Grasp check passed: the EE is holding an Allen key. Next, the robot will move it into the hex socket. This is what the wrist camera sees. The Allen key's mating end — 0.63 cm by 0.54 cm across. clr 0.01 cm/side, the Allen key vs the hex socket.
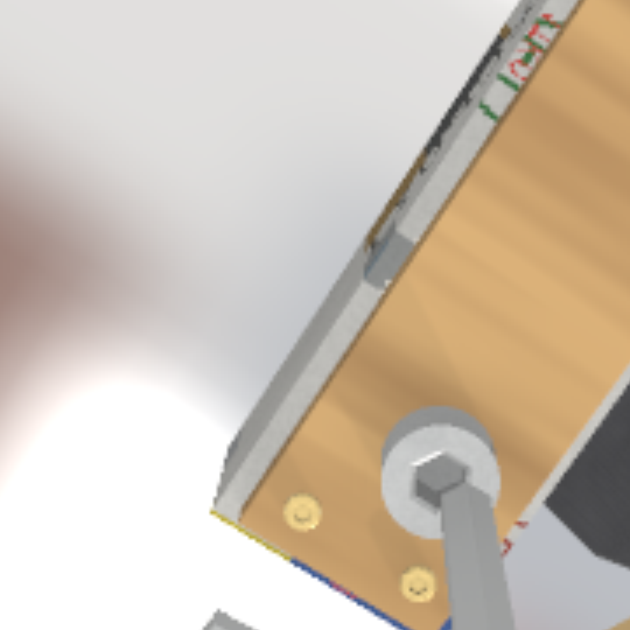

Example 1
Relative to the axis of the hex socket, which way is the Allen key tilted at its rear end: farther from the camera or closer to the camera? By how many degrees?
0°
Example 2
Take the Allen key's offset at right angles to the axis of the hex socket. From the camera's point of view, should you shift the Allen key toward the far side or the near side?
The near side
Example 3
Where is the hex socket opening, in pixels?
[440, 483]
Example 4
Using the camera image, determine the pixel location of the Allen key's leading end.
[465, 507]
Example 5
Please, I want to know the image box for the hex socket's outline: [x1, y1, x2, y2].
[414, 456, 466, 509]
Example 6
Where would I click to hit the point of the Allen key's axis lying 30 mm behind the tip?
[478, 601]
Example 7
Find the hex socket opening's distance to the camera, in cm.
21.1 cm
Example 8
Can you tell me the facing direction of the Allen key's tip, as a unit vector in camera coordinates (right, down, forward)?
[-0.02, -0.35, 0.94]
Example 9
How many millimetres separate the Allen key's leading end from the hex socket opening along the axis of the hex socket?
1 mm
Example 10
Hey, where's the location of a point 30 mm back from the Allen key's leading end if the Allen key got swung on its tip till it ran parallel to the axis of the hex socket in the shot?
[478, 601]
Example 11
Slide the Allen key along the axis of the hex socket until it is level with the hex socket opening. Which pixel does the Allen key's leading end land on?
[464, 504]
